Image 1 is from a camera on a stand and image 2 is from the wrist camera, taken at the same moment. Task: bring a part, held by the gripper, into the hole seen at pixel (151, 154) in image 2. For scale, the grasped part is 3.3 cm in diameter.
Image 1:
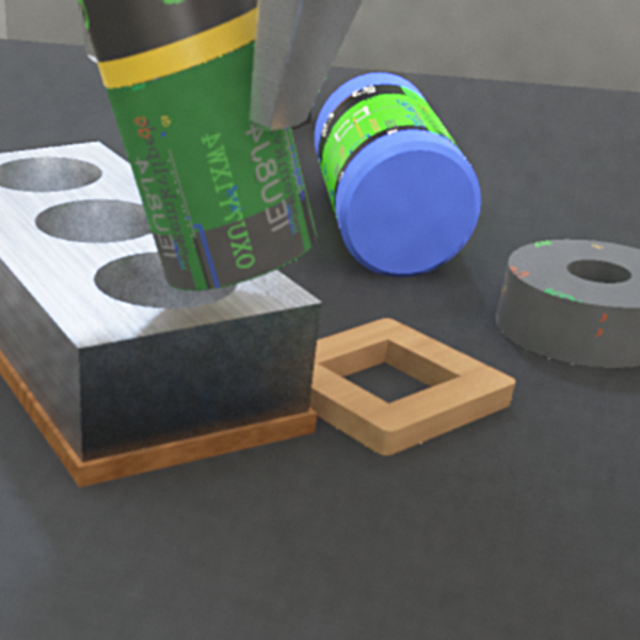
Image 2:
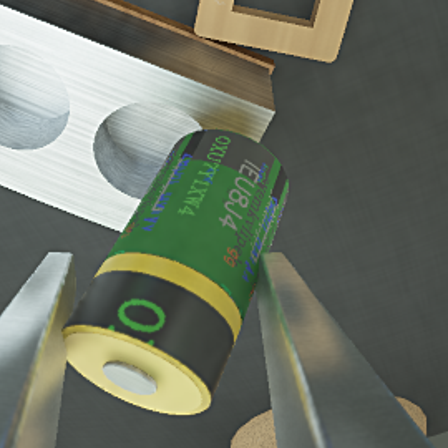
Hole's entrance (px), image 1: (165, 278)
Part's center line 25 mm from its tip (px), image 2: (194, 247)
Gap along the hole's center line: 11 mm
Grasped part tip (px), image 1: (240, 258)

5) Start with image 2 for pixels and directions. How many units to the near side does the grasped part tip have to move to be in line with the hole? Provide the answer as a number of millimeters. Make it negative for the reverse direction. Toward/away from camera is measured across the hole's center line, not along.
-3

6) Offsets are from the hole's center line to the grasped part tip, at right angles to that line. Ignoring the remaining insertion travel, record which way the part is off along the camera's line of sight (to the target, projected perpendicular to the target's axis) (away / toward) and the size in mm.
Toward, 3 mm

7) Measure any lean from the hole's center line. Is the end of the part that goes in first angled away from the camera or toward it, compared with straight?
toward

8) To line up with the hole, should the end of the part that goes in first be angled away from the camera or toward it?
away
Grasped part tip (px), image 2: (227, 177)
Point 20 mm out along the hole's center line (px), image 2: (141, 197)
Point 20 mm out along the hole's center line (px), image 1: (167, 192)
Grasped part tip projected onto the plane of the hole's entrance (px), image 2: (228, 155)
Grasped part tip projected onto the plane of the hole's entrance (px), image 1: (237, 304)

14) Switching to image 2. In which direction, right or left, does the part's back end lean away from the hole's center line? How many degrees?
16 degrees left

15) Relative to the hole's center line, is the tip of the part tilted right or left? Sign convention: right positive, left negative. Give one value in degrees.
16

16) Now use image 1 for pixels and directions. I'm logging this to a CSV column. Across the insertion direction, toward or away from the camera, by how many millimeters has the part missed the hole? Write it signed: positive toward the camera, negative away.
14

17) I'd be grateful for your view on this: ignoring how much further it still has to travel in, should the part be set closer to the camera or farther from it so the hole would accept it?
farther
